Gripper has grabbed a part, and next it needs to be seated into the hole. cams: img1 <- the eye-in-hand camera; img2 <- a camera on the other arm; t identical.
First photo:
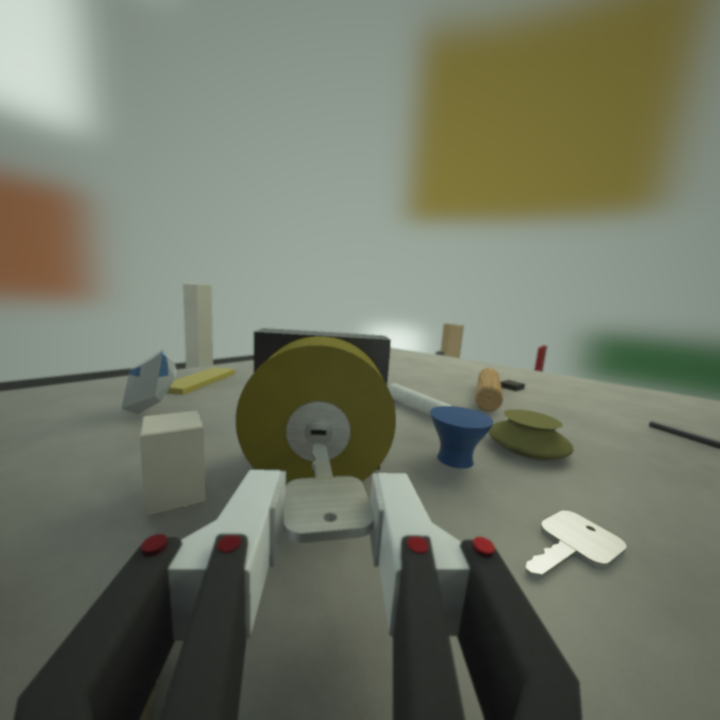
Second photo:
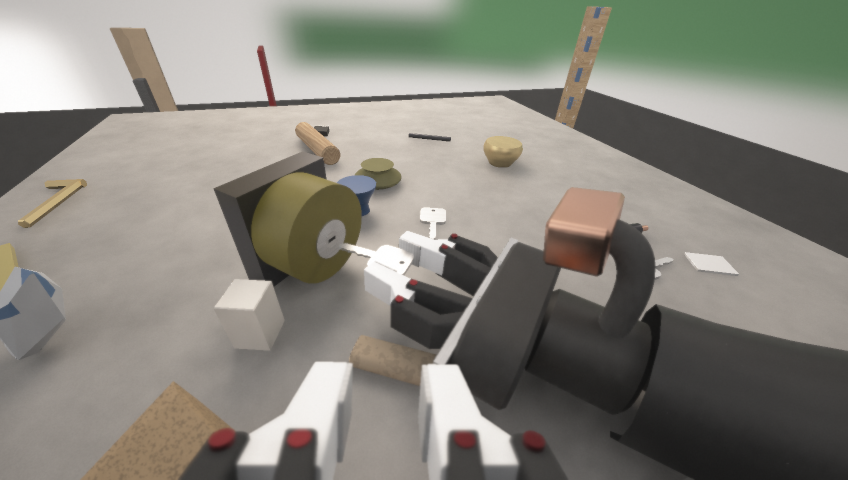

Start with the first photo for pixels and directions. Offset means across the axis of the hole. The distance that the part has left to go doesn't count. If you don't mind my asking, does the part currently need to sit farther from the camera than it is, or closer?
closer
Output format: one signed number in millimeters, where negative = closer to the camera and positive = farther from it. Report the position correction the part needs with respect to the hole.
-3
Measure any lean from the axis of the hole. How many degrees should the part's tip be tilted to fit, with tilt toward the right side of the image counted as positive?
8°
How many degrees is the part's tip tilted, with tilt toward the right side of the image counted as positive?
-8°
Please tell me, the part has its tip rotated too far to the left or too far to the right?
Too far to the left.
